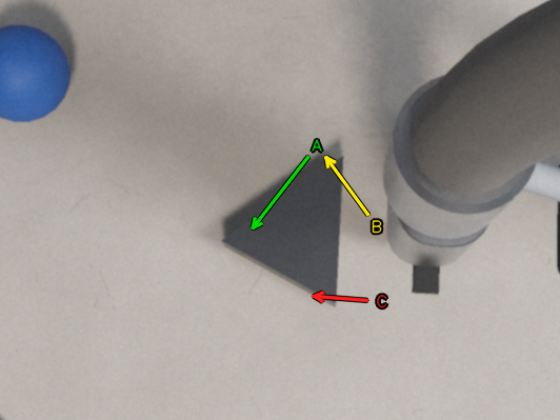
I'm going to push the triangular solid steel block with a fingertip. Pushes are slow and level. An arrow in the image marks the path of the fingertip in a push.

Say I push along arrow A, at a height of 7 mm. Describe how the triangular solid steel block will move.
It slides, and turns counterclockwise by about 10° (seen from above).

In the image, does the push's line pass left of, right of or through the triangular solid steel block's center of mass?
Left of it

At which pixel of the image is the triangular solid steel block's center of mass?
(300, 235)

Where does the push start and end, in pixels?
From (308, 157) to (253, 227)
